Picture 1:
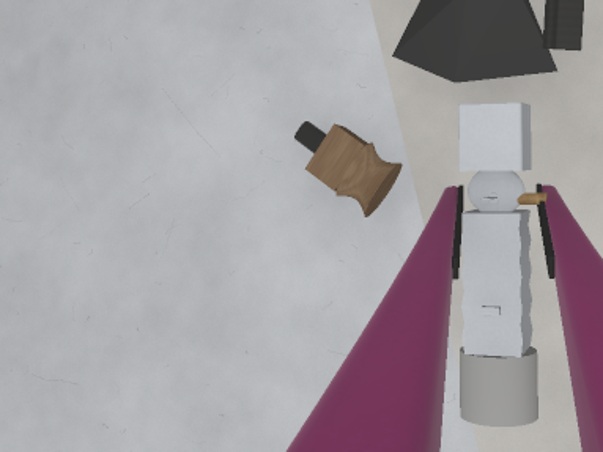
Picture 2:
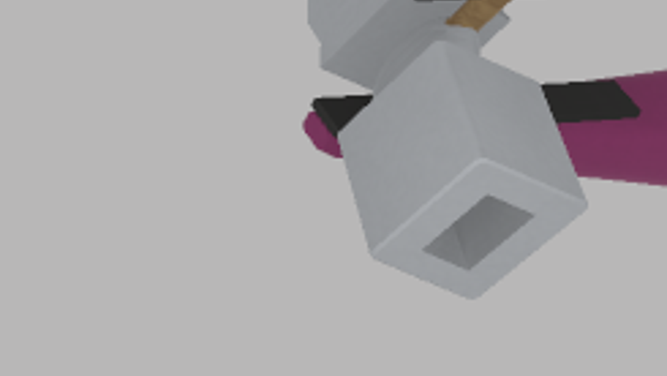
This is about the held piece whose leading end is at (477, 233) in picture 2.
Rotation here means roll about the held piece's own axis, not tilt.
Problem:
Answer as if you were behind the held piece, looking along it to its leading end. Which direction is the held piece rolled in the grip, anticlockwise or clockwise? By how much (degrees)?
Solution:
15 deg anticlockwise
